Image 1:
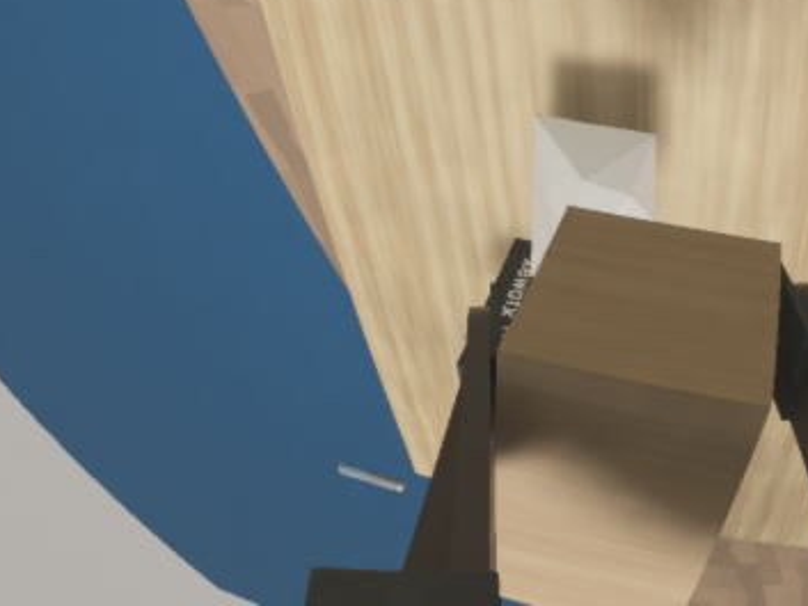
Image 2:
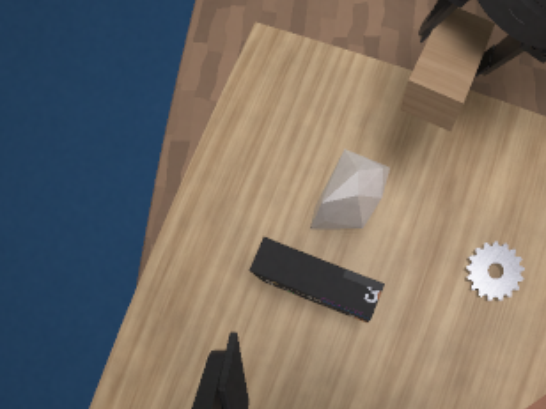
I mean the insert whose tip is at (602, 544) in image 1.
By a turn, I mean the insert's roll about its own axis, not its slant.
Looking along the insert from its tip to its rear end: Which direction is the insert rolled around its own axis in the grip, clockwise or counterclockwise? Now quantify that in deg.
counterclockwise, 20°
